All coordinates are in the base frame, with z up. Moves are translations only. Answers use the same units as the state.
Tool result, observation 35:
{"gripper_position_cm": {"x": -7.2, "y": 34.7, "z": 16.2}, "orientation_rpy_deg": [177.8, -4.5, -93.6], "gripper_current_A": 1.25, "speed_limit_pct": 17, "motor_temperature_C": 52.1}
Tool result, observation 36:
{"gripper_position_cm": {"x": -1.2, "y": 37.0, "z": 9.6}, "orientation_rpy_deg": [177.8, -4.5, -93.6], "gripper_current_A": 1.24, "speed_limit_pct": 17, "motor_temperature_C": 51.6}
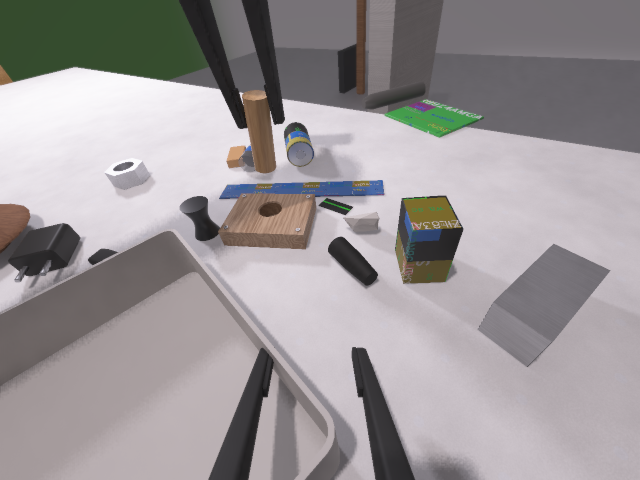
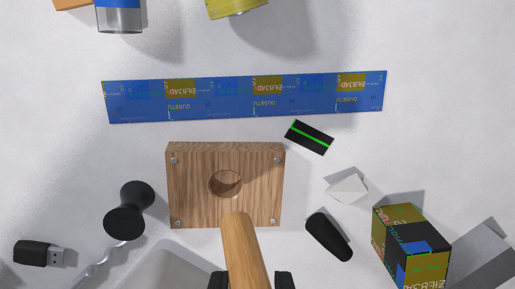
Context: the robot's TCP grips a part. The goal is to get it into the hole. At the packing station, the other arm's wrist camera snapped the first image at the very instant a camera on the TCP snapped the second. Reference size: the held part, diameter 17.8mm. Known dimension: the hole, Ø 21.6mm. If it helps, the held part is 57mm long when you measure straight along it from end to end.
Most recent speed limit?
17%

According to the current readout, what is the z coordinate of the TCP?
9.6 cm
